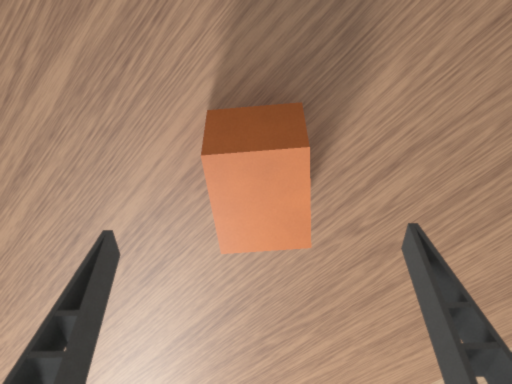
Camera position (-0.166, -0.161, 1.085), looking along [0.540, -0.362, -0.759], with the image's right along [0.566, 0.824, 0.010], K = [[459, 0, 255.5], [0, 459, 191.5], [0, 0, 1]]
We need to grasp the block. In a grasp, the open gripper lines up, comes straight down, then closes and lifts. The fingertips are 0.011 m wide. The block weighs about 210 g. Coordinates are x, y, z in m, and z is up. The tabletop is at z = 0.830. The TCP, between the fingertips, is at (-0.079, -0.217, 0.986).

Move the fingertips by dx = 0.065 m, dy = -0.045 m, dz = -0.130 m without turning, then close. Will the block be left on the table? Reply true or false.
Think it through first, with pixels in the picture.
Open fingertips: (185, 177) and (325, 174)
Their height above the table: 0.026 m
Way in: clear.
The fingers overlap it by 0.023 m from their tips.
Width at the pads: 0.060 m
Once gripped, the pads press on it head-on.
Weight: about 210 g
Center of mass: (260, 180), 0.006 m horizontally from the middle of where it's gripped
The pads can hold that.
Answer: false
